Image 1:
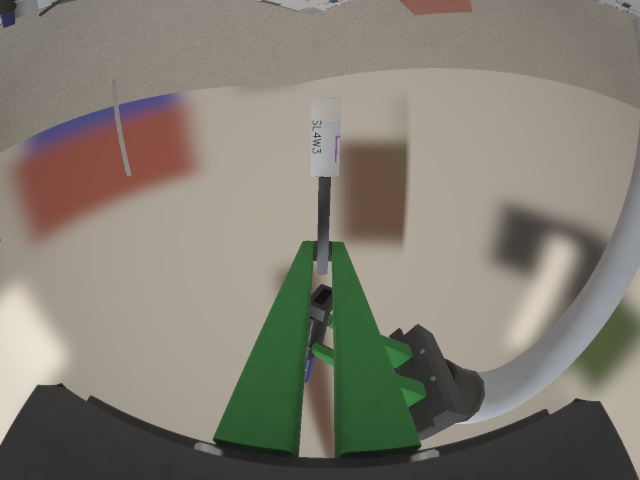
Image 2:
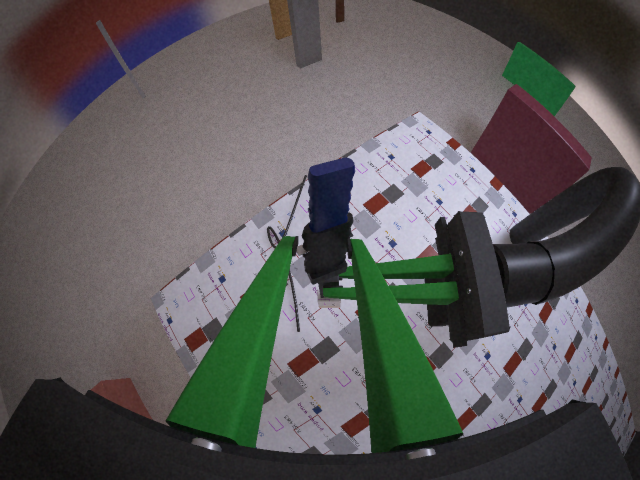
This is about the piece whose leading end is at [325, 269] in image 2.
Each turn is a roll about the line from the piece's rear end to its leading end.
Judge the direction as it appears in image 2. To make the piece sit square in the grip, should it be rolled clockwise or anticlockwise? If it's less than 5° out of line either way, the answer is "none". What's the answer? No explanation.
clockwise
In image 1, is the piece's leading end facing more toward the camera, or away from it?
toward
